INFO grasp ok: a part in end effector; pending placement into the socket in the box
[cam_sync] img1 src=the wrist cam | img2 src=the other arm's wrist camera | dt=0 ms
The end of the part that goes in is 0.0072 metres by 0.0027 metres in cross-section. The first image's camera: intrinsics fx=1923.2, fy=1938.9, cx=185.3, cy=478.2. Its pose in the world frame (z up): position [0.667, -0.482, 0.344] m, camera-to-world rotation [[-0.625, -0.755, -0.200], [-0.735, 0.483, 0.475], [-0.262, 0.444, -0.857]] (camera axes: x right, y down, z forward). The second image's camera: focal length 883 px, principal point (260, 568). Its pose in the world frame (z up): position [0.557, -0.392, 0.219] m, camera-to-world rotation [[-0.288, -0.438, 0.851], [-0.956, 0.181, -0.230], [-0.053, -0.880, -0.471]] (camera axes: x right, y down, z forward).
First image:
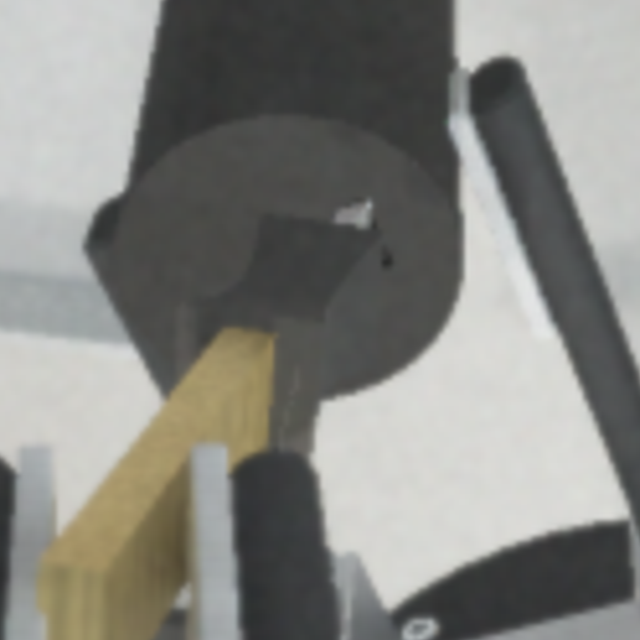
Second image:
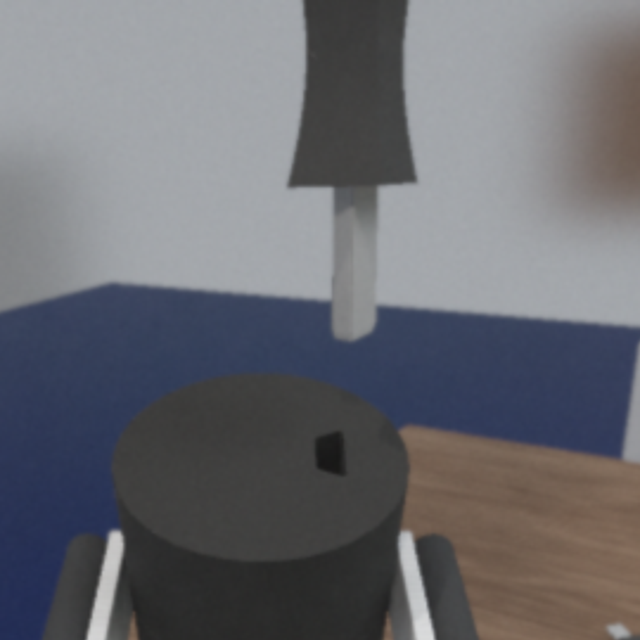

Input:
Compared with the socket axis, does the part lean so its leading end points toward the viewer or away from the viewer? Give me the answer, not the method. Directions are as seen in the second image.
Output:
toward
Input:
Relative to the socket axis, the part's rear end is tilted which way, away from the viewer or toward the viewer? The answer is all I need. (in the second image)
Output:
away
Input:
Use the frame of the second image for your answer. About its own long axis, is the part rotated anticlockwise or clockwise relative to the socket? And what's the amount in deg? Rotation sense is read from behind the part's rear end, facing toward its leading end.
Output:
clockwise, 25 degrees
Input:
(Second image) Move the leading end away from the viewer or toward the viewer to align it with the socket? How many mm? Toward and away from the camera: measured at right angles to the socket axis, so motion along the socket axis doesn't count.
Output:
toward, 6.8 mm
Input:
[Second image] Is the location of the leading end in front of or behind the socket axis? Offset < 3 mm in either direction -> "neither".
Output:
behind
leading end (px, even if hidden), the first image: (352, 239)
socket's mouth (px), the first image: (362, 238)
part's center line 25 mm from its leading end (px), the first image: (285, 335)
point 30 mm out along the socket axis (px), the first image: (354, 467)
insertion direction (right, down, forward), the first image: [0.09, -0.67, 0.74]
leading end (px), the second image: (352, 335)
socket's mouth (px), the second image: (330, 452)
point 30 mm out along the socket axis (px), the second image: (350, 162)
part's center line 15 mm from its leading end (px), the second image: (354, 176)
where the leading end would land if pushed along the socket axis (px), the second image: (345, 415)
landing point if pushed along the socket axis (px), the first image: (355, 171)
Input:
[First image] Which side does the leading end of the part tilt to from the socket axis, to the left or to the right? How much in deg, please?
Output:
right, 10 degrees
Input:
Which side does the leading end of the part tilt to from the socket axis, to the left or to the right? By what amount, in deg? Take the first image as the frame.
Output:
right, 10 degrees
